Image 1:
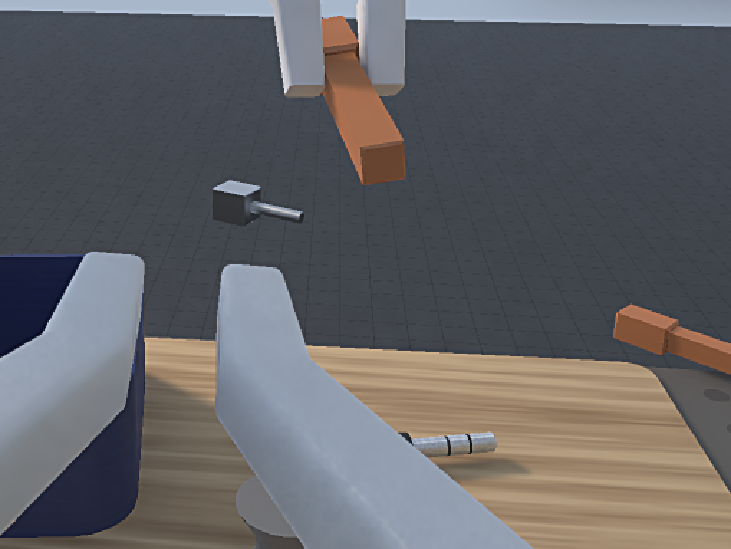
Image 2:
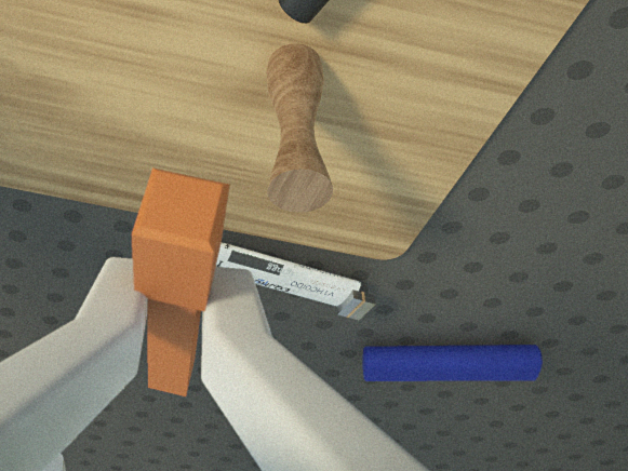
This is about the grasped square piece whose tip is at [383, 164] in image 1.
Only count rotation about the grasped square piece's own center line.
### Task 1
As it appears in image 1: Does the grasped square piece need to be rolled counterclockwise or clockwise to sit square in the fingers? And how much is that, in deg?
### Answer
clockwise, 9°
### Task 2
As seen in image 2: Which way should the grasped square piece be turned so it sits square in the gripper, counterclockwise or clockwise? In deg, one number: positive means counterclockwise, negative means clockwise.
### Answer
9
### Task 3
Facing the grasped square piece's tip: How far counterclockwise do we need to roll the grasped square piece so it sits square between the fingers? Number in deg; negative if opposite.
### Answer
-9
